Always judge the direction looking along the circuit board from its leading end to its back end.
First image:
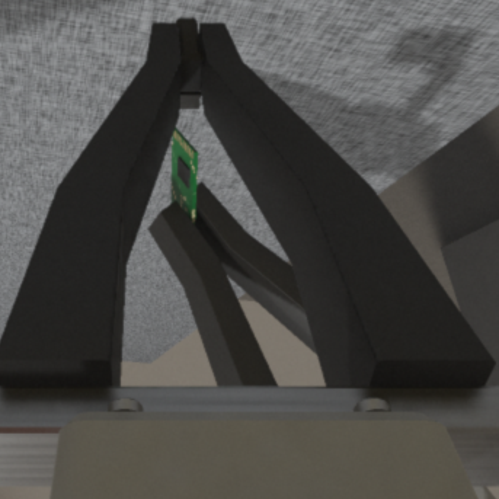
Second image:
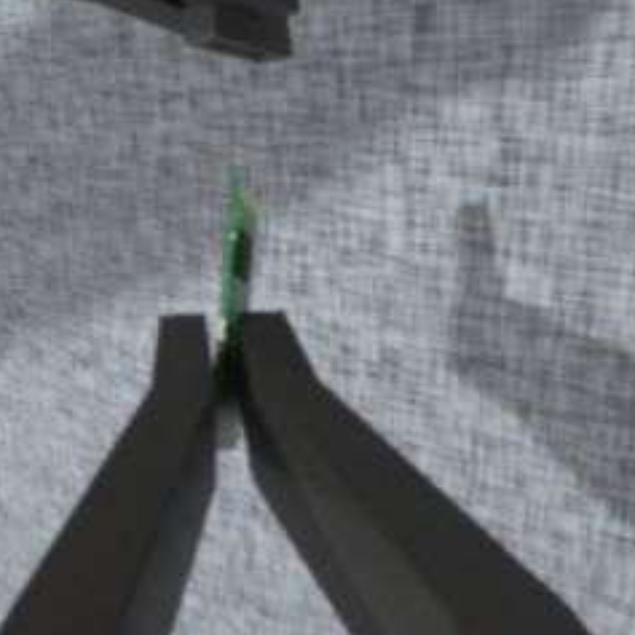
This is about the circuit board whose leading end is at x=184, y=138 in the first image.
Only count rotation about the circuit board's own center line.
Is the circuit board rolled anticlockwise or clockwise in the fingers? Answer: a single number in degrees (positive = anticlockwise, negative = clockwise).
-17
